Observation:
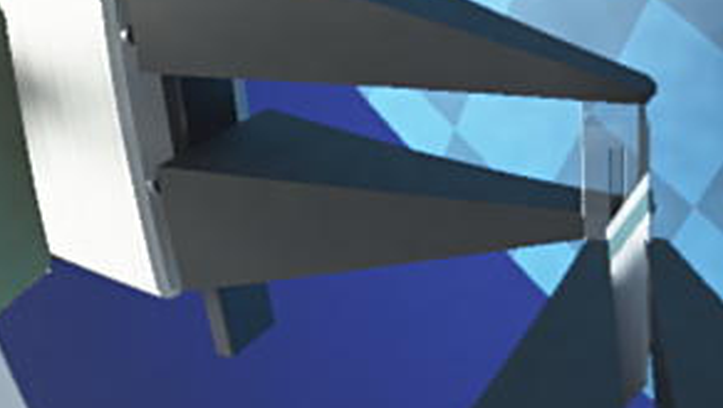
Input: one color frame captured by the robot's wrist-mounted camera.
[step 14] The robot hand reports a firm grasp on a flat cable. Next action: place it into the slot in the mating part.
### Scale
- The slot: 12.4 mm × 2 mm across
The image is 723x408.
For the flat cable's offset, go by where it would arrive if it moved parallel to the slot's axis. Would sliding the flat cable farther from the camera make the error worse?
No
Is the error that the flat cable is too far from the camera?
No
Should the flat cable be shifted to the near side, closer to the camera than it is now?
No
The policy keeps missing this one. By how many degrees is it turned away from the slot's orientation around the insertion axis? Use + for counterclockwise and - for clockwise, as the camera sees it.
-30.8°
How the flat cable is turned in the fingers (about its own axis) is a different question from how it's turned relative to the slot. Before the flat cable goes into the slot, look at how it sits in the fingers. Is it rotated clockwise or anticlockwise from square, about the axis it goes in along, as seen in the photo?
It's rotated clockwise from square.
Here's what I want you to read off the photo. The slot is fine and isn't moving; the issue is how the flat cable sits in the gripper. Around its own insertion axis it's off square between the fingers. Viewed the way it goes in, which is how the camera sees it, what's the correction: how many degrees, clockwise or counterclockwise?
29.7 degrees counterclockwise
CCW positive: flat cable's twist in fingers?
-29.7°
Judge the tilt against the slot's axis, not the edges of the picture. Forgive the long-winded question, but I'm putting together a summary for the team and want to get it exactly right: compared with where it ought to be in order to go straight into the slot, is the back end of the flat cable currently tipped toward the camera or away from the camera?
Away
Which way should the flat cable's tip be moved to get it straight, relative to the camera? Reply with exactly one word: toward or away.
away
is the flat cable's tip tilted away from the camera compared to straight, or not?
no
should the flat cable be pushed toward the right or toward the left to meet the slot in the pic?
toward the left
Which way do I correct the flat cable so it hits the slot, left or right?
left
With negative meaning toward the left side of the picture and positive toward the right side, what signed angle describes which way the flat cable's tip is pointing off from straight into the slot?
+6.4°
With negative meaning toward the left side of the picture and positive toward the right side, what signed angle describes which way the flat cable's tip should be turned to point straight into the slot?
-6.4°
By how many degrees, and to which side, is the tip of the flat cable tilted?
6.4° to the right
